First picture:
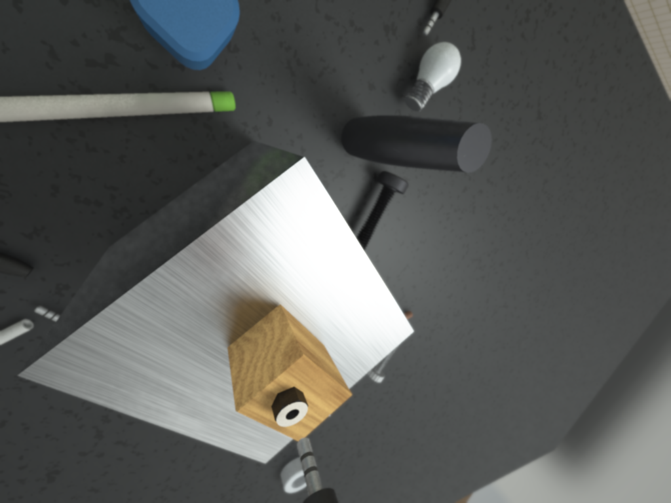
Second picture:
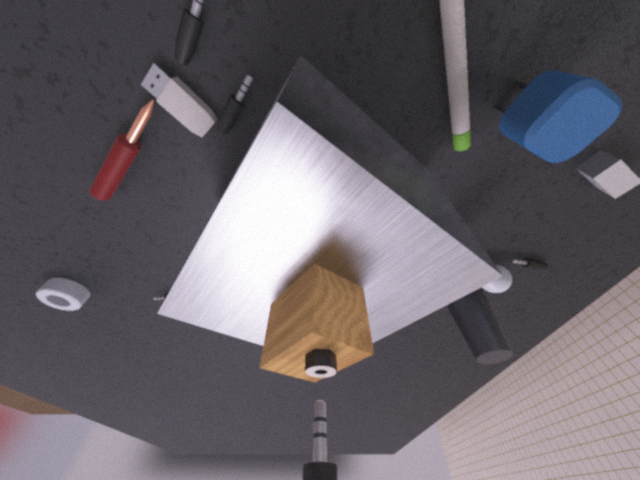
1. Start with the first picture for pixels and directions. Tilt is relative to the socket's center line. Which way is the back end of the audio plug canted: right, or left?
It's canted left.
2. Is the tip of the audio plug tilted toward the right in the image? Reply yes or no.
yes
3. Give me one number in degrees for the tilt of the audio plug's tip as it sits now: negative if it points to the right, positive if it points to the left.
-4°
